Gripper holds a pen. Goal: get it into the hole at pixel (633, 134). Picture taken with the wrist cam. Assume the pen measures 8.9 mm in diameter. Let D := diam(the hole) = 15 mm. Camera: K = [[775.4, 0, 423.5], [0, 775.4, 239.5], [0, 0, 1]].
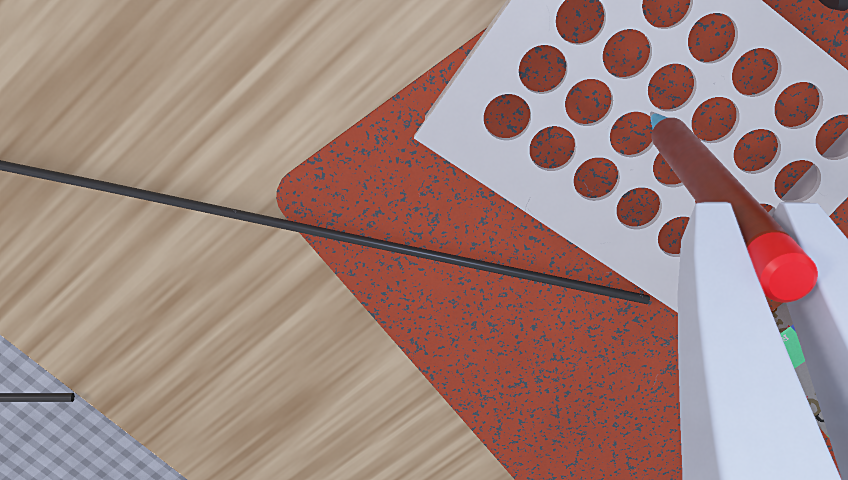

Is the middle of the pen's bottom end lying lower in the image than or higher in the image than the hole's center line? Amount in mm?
higher, 14.6 mm
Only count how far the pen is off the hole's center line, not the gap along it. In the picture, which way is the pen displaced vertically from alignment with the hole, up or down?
Up
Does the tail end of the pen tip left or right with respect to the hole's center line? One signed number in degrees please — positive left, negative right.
3
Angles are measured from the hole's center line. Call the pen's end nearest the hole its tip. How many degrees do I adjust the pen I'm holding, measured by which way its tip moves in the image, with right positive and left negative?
-3°
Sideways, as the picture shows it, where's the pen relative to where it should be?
Too far left
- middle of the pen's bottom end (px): (651, 113)
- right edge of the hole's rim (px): (657, 134)
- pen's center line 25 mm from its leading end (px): (673, 139)
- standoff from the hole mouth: 28.3 mm
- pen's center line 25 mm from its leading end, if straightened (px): (678, 139)
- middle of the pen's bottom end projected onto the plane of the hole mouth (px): (627, 89)
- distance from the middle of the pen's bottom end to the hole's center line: 15.1 mm
